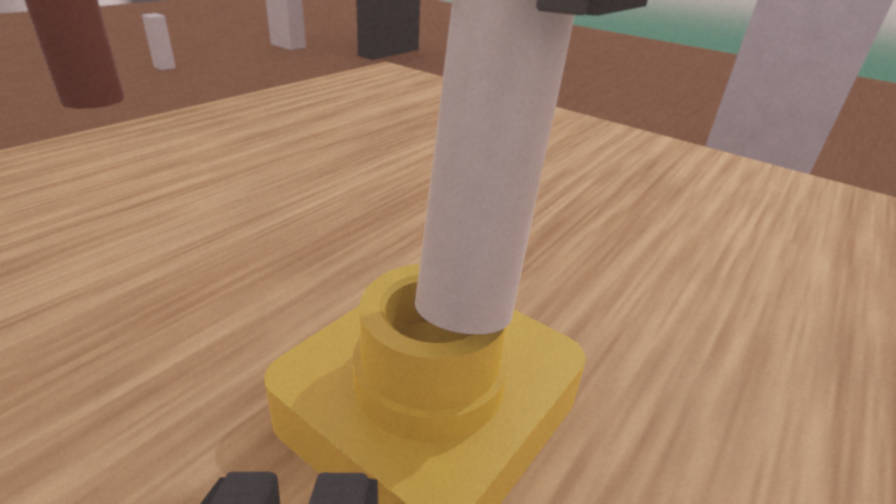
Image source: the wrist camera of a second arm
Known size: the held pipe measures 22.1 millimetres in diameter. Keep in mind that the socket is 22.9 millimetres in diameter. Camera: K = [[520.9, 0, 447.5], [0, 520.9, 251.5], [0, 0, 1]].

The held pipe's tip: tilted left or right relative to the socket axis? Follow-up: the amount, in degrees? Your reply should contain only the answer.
left, 3.4°

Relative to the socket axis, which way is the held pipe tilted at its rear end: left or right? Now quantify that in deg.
right, 3.4°

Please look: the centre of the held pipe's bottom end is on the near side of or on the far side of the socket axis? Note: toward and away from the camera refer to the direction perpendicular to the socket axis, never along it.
near side

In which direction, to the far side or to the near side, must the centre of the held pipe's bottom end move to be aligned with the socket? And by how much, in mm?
far side, 3 mm

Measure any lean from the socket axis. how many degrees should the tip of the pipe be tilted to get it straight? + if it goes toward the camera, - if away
-11.0°

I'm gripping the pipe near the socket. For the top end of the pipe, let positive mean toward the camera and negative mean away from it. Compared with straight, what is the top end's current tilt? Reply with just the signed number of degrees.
-11.0
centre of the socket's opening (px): (434, 305)
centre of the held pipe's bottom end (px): (463, 307)
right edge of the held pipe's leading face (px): (512, 314)
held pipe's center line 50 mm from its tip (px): (501, 76)
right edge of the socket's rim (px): (483, 309)
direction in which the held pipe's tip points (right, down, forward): [-0.13, 0.92, 0.38]
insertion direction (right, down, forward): [-0.06, 0.83, 0.55]
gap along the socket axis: 2 mm
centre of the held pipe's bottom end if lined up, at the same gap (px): (435, 297)
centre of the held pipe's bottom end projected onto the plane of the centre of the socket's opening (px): (462, 315)
